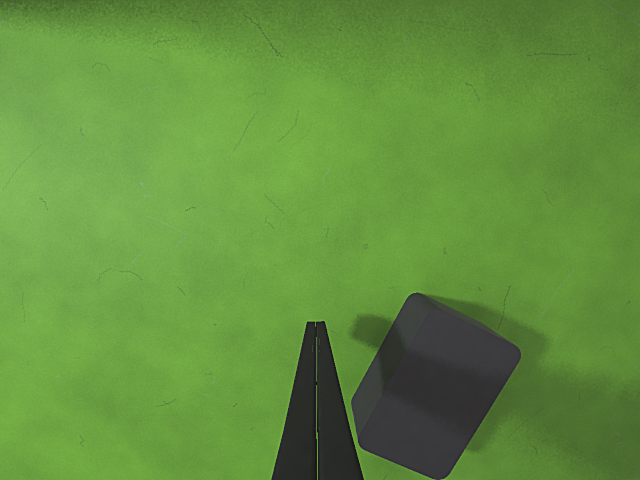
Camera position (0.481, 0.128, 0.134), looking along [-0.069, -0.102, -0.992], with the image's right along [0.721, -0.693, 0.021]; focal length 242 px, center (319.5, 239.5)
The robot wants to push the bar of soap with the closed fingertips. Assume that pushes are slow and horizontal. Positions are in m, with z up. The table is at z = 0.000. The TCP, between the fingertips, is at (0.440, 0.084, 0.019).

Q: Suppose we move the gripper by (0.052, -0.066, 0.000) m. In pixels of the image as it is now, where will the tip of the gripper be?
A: (477, 350)

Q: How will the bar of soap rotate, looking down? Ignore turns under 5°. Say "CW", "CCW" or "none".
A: CW

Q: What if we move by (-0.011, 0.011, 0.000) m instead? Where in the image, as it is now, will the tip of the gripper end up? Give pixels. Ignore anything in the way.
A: (284, 332)
